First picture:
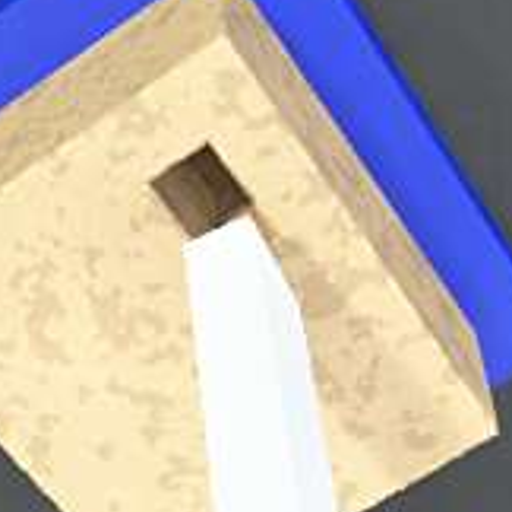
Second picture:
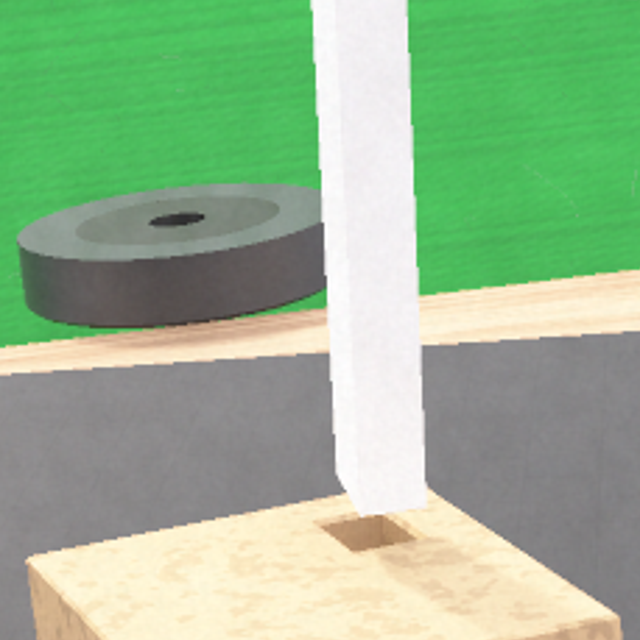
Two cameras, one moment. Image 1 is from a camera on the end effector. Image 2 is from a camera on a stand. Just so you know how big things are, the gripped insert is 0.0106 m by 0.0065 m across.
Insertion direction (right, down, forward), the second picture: [0.12, 0.94, 0.33]
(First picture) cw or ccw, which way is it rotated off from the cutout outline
cw
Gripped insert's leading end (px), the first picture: [242, 274]
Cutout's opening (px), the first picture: [213, 212]
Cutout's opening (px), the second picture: [369, 528]
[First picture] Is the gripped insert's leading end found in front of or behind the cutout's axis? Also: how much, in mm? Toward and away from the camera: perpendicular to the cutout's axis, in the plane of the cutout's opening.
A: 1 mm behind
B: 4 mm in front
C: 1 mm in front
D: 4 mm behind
D
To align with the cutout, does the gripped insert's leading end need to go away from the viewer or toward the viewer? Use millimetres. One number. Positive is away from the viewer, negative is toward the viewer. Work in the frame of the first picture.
-4
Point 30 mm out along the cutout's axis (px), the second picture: [342, 233]
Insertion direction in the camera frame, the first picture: [-0.07, -0.64, 0.76]
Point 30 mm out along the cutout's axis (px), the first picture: [216, 378]
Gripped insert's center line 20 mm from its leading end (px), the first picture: [262, 406]
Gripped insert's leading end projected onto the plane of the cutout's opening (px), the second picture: [385, 541]
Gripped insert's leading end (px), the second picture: [381, 492]
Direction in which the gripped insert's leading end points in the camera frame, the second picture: [0.09, 0.90, 0.43]
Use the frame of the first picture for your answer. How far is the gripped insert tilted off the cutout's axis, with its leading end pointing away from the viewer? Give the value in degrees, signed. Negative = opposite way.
-6
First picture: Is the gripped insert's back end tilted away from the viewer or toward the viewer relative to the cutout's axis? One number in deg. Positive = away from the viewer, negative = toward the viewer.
6
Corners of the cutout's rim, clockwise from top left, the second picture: [317, 521], [381, 508], [421, 537], [356, 550]
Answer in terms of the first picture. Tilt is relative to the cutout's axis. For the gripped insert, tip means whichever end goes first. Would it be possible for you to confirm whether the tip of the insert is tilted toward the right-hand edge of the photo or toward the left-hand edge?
It is tilted toward the left-hand edge.
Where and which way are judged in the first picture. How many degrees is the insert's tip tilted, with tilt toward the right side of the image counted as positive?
-4°
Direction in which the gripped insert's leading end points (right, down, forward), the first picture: [-0.13, -0.71, 0.69]
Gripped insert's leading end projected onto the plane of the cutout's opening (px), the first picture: [241, 249]
